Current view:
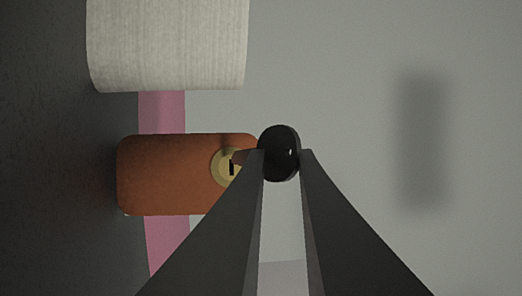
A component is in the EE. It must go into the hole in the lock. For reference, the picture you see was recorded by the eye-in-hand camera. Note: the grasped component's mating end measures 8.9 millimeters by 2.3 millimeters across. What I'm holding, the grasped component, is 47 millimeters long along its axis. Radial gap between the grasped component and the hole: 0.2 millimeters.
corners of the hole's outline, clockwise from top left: (228, 159), (233, 159), (234, 175), (229, 175)
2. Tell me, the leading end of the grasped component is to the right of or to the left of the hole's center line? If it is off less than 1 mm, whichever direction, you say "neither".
neither
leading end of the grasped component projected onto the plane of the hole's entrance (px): (231, 161)
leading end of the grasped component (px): (232, 159)
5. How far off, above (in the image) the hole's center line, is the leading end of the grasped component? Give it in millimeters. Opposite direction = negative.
3.5
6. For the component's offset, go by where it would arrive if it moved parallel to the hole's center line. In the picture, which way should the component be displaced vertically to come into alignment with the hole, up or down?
Down
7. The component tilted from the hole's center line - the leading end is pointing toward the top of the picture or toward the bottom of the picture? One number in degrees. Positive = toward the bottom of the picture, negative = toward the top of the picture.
1
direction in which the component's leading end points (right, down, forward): [-0.72, 0.08, 0.69]
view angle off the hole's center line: 6°
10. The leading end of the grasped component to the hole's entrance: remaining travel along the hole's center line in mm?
Can't tell exactly from nearly end-on: roughly 0 to 12 mm. A side view would help.
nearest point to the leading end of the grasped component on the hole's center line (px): (232, 166)
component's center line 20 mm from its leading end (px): (258, 156)
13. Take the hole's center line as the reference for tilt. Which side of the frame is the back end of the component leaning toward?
Right
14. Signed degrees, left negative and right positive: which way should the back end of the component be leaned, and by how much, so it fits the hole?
-34°
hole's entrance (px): (231, 167)
